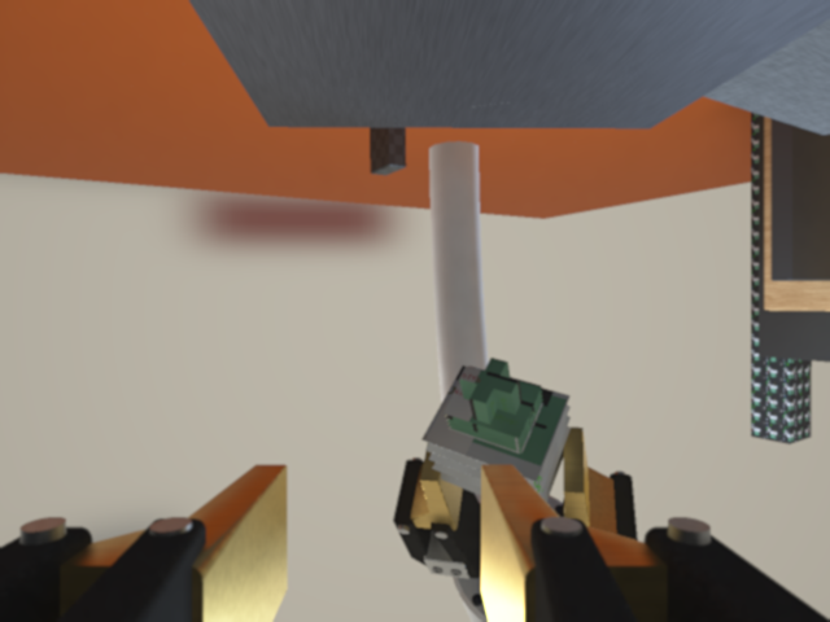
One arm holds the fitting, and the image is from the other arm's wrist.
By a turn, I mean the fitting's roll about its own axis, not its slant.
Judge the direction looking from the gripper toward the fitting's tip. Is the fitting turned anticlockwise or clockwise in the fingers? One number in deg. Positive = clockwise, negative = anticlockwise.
-17
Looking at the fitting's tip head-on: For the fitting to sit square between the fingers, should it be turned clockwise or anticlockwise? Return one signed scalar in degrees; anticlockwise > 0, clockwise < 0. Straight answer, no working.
+17
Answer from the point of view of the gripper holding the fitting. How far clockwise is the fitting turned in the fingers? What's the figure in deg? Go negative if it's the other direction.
-17
